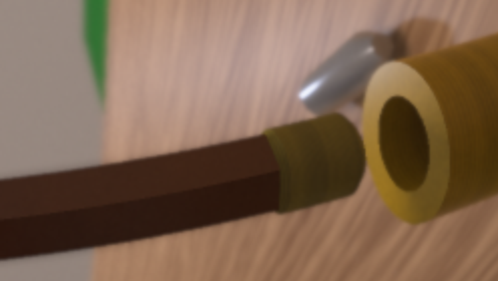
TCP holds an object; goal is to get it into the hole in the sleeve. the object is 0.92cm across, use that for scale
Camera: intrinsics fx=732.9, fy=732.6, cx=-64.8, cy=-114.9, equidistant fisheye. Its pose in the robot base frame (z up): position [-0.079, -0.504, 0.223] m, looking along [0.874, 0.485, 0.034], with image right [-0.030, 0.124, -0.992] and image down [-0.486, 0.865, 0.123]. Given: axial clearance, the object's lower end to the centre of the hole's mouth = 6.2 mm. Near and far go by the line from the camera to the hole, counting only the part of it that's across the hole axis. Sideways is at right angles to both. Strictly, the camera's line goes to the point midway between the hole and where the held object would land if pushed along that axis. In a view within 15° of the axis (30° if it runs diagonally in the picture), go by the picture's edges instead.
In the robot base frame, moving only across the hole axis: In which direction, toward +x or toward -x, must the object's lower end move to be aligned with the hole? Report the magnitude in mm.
1.0 mm -x
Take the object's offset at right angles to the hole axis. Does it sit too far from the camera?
Yes.
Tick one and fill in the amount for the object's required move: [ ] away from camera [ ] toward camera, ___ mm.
Toward camera, 0.8 mm
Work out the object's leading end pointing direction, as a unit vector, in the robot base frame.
[0.00, 0.00, -1.00]
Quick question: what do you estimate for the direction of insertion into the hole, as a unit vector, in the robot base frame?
[0.00, 0.00, -1.00]
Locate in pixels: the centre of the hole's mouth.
[402, 144]
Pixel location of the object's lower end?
[349, 152]
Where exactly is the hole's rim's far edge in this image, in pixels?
[379, 150]
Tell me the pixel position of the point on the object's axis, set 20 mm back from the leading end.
[171, 193]
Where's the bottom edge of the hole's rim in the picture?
[411, 191]
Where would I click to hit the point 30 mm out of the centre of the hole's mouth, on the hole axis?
[136, 207]
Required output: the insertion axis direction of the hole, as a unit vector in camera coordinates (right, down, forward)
[0.99, -0.12, -0.03]
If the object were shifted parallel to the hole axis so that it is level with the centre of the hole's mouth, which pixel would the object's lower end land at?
[397, 138]
